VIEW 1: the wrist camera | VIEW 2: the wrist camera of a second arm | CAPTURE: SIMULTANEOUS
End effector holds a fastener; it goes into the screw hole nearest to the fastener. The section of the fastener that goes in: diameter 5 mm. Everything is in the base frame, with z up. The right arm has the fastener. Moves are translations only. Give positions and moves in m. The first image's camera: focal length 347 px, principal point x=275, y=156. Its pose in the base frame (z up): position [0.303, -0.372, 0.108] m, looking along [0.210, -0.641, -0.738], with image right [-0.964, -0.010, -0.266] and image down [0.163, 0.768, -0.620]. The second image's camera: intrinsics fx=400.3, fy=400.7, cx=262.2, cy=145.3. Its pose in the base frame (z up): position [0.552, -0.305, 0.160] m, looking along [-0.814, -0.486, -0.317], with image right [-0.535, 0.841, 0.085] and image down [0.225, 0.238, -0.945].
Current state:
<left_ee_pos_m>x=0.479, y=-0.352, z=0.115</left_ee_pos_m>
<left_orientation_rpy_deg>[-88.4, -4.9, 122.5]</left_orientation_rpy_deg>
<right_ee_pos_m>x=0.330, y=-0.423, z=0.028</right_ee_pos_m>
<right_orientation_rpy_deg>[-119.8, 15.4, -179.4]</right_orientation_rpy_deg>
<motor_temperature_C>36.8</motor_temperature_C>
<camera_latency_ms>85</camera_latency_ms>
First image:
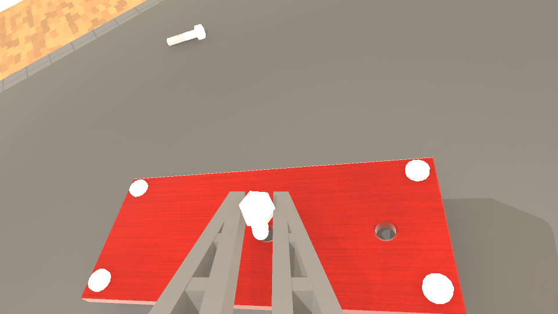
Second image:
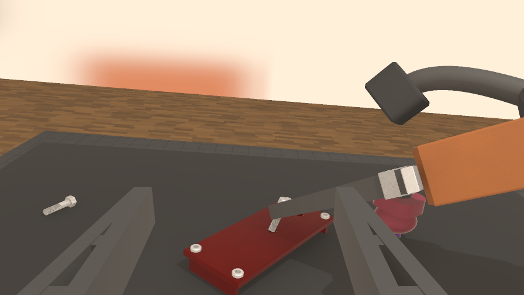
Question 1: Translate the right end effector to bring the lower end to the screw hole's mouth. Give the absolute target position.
x=0.328, y=-0.423, z=0.027
